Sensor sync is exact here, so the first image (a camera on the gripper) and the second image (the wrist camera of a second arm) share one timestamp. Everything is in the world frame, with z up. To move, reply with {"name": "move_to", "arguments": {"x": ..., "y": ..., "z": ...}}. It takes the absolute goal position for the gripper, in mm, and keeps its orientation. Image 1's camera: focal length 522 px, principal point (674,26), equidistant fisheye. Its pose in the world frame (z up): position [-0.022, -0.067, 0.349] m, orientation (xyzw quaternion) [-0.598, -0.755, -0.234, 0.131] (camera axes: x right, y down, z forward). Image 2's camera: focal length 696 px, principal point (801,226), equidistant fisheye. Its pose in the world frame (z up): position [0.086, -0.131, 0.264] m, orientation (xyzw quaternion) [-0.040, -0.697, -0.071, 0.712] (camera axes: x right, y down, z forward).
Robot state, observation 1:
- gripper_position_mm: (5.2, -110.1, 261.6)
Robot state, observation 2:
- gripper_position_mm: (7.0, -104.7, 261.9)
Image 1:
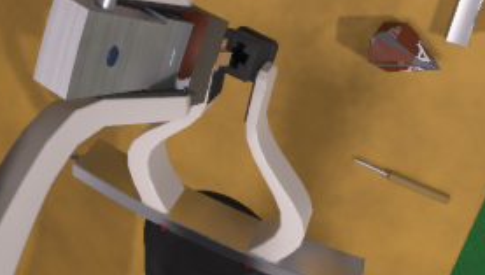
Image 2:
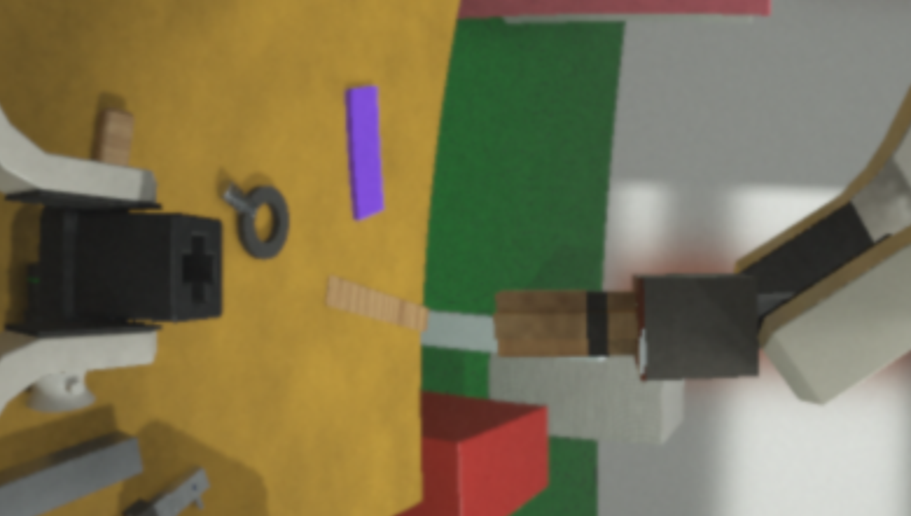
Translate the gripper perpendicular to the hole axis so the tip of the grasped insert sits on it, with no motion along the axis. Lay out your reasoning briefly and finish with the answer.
Now at (7.0, -104.7, 261.9)
Move by (1.3, -6.4, 0.3)
x: 7.0 + 1.3 = 8.3
y: -104.7 - 6.4 = -111.1
z: 261.9 + 0.3 = 262.2
So: {"name": "move_to", "arguments": {"x": 8.3, "y": -111.1, "z": 262.2}}
